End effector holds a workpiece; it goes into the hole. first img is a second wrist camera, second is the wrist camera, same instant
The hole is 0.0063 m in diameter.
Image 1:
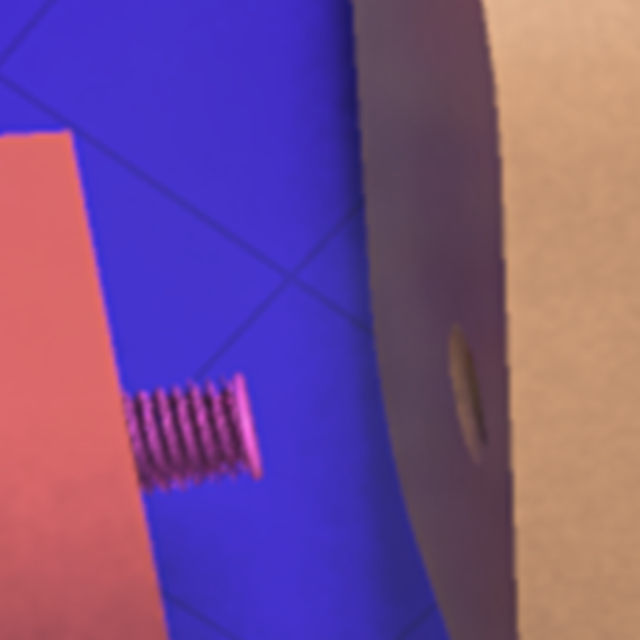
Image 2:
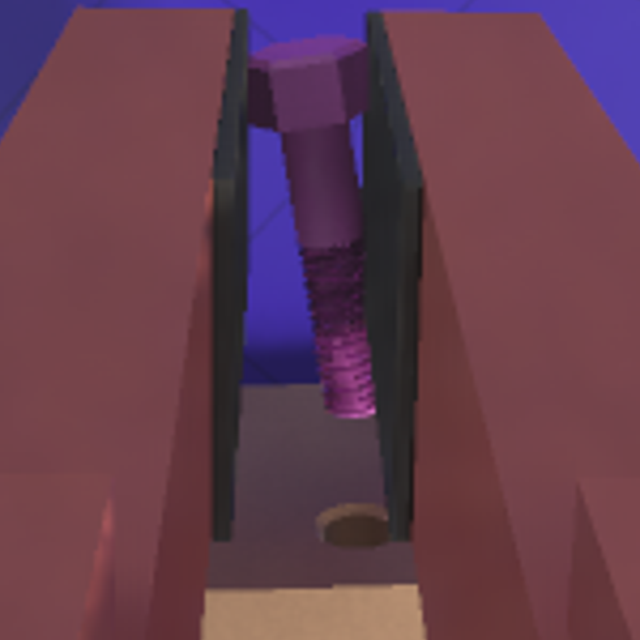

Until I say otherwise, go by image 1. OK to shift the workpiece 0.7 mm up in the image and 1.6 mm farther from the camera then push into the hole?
Not yet. Tilt the workpiece's rear end 4° up in the image and 6° closer to the camera, pivoting on its tip. Then make that move, and guide it straight in.
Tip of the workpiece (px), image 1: (252, 425)
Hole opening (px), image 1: (467, 393)
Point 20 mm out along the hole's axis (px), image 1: (113, 425)
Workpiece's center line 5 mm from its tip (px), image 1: (164, 439)
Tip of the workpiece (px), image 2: (358, 404)
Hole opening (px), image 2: (358, 525)
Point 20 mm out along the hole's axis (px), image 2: (350, 311)
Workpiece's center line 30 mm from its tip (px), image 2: (303, 60)
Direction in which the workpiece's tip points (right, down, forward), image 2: [0.16, 0.97, 0.17]
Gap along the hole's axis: 12.3 mm
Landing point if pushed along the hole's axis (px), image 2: (363, 535)
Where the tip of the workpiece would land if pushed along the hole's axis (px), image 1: (474, 405)
